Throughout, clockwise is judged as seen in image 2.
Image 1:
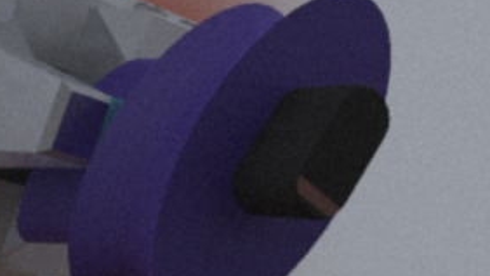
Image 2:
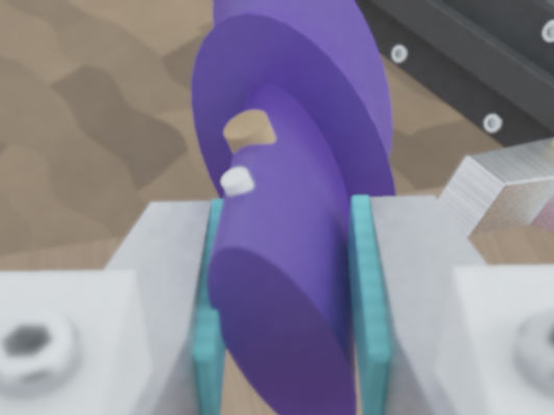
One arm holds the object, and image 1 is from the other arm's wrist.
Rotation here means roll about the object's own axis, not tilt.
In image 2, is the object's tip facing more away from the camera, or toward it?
away
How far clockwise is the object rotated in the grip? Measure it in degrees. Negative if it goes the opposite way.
-19.4
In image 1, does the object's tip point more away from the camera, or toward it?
toward
